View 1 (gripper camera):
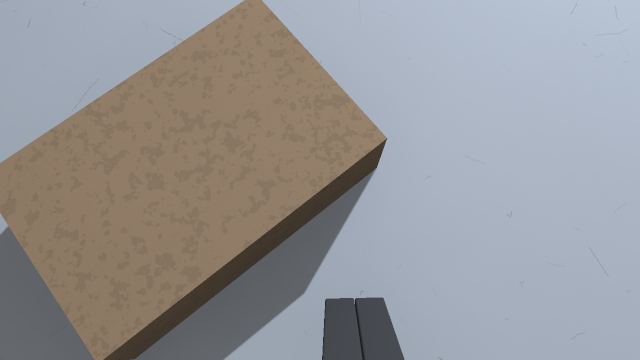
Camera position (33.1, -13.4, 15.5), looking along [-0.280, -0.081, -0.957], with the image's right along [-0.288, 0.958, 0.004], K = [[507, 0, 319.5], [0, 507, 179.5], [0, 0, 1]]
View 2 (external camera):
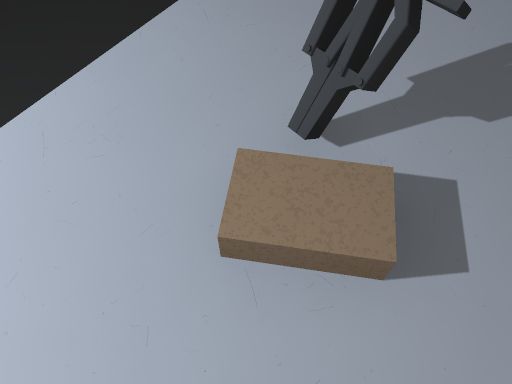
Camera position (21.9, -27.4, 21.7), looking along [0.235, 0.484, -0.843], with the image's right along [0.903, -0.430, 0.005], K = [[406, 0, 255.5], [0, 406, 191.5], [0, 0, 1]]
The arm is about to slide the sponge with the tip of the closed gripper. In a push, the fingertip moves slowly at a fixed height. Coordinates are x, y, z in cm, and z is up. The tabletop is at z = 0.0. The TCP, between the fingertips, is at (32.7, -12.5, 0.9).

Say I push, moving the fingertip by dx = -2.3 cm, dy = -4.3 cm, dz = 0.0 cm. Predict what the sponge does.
It slides along with almost no turn.
